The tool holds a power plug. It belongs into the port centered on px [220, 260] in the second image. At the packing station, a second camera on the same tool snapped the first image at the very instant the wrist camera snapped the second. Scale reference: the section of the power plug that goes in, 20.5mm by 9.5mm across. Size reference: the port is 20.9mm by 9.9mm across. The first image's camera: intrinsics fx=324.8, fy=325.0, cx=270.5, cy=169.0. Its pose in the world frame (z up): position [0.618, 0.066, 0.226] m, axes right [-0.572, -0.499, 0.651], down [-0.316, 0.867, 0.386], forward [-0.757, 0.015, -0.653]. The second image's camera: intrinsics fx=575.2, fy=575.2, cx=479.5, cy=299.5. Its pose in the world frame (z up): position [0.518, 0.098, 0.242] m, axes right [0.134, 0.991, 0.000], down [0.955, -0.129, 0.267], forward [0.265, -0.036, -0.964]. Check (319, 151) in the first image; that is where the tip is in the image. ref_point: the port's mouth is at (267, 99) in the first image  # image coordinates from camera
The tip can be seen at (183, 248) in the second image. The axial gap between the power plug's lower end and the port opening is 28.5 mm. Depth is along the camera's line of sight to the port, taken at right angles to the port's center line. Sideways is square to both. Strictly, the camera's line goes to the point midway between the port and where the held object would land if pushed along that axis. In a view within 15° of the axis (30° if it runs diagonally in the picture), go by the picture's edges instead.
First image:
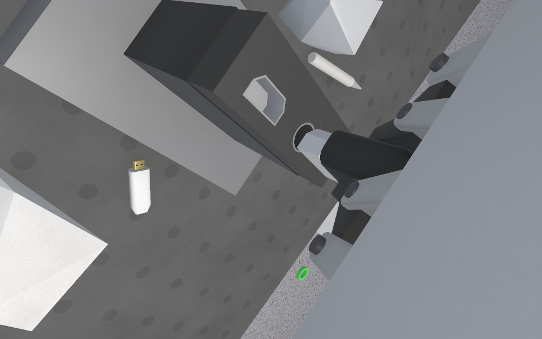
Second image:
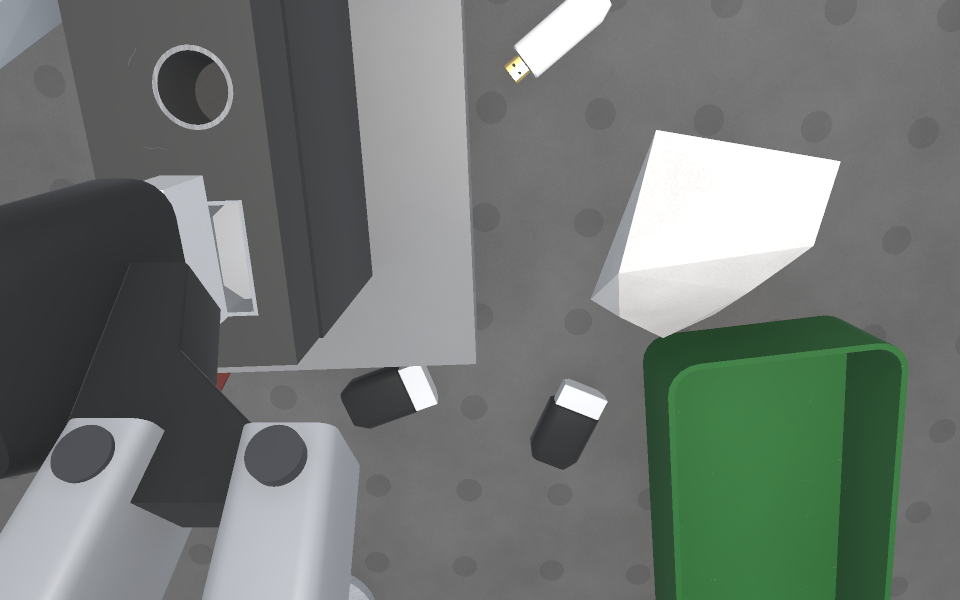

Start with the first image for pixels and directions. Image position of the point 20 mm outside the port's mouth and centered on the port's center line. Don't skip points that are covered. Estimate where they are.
(305, 113)

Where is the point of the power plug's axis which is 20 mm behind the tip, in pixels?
(367, 169)

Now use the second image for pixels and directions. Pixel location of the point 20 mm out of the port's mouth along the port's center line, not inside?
(165, 285)

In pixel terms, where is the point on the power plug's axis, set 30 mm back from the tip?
(17, 344)

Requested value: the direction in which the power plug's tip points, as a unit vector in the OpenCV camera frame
[0.03, -0.38, 0.93]

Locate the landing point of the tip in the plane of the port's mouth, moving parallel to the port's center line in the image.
(258, 221)

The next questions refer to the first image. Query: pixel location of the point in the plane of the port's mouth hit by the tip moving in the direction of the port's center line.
(265, 126)

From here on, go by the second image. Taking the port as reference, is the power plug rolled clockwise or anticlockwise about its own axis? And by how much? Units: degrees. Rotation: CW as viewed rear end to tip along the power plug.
clockwise, 2.1°

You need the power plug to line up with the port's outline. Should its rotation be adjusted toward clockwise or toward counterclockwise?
It should be adjusted toward counterclockwise.

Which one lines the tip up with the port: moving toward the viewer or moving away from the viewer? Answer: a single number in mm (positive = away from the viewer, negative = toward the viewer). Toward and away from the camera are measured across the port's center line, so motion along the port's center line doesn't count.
10.3

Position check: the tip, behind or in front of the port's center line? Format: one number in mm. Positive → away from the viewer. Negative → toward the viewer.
-10.3

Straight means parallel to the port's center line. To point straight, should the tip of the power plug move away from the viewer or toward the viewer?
away

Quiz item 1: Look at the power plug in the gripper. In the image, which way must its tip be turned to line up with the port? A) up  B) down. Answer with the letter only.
B

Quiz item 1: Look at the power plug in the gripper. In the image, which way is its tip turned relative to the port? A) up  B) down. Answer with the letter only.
A

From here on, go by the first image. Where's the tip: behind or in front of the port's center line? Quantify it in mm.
behind, 4.6 mm

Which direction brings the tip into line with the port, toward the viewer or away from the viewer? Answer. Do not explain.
toward
